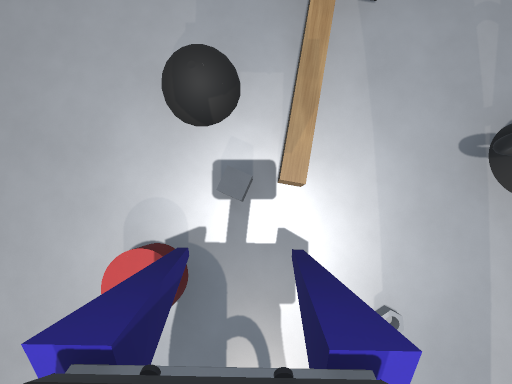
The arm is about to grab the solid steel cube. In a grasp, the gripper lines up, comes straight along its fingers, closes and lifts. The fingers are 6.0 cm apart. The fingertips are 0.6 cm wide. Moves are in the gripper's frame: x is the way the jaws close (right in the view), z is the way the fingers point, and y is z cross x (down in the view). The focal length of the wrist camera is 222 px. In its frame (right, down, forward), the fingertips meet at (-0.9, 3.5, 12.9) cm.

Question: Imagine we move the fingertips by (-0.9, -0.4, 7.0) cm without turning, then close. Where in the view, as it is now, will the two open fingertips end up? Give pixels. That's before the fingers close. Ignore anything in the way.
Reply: (201, 199) and (270, 200)

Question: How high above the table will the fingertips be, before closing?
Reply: 1.3 cm

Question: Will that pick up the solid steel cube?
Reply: No.
